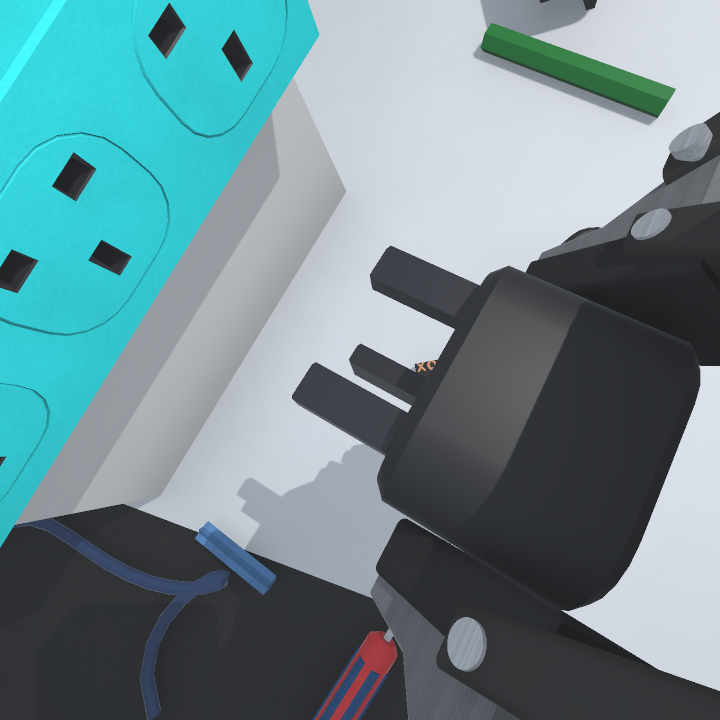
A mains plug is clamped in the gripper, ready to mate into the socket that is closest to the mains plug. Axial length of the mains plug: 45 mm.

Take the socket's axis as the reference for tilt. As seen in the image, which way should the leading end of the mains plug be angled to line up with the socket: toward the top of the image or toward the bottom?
top
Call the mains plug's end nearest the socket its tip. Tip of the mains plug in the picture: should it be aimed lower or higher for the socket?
higher
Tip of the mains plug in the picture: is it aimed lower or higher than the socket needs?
lower
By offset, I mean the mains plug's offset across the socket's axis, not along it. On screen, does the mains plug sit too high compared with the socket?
Yes
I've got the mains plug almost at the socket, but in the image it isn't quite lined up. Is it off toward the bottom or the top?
top
